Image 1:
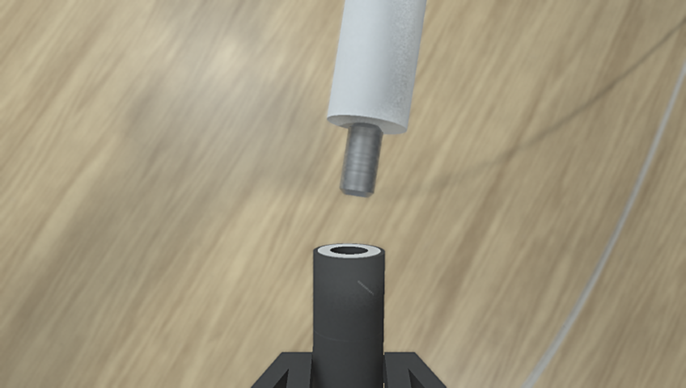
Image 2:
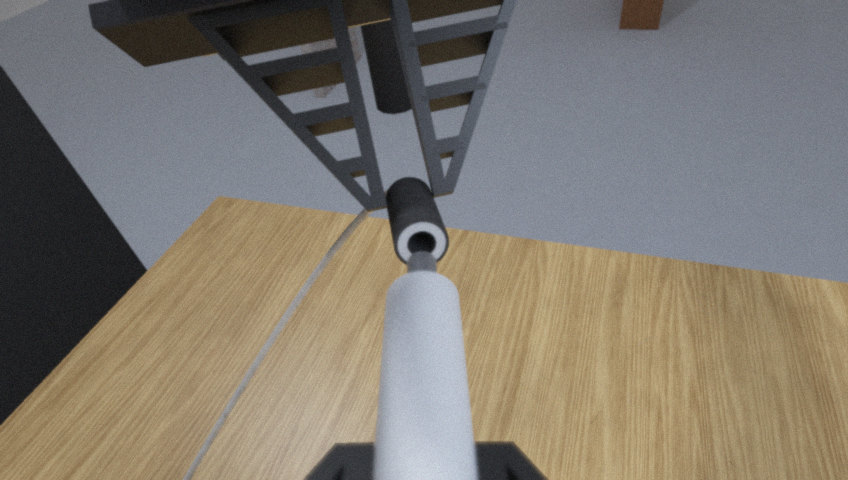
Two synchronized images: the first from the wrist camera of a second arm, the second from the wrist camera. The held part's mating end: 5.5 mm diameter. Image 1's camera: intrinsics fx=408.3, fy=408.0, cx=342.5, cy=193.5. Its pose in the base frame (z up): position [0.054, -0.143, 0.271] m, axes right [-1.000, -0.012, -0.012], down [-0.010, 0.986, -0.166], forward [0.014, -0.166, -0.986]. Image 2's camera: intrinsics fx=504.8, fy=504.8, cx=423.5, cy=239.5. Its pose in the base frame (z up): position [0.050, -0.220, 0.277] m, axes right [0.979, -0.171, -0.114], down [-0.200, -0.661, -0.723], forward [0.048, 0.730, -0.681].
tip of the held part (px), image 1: [355, 196]
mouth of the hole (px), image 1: [349, 250]
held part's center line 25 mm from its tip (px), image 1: [380, 35]
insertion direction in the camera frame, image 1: [-0.01, 1.00, 0.08]
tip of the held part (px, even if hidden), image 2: [421, 260]
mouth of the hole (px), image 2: [421, 244]
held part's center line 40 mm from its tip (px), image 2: [424, 456]
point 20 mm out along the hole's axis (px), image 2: [437, 299]
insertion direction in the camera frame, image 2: [-0.14, -0.46, 0.88]
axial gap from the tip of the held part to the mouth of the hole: 8.7 mm
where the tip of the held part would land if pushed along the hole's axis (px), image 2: [416, 239]
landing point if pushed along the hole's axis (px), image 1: [355, 252]
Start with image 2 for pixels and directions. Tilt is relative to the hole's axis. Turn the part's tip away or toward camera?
away
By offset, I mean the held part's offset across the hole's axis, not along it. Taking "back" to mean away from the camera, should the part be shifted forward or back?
back
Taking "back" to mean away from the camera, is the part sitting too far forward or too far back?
too far forward
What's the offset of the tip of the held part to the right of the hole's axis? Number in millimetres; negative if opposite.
-0.8
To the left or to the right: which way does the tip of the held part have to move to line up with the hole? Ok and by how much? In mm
right, 0.8 mm
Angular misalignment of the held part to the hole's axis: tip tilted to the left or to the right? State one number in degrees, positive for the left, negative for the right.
-8.6
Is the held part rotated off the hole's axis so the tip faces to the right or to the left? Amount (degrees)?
right, 8.6 deg
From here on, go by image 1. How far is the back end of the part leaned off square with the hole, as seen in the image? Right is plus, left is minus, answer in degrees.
8.1°
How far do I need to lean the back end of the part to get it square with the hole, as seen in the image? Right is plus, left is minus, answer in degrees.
-8.1°
